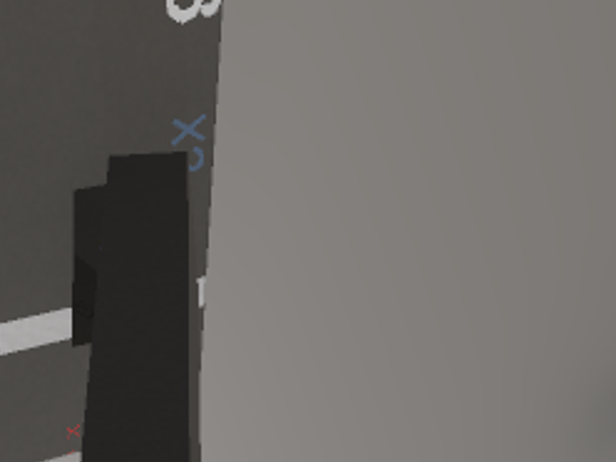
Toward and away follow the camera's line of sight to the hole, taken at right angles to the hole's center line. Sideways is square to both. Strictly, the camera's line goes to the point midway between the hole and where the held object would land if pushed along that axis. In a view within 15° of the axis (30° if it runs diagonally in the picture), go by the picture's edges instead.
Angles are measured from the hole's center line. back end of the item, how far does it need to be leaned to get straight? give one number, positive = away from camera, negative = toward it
+25°
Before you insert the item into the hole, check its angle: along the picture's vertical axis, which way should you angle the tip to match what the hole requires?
Down
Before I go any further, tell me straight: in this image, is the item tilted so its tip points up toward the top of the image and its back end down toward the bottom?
Yes
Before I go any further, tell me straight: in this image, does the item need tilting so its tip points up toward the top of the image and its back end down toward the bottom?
No
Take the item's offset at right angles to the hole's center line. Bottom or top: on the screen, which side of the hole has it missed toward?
top
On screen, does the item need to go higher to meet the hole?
No
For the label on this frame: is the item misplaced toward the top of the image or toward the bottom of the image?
Top
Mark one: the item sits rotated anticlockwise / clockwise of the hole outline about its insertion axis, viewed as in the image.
anticlockwise
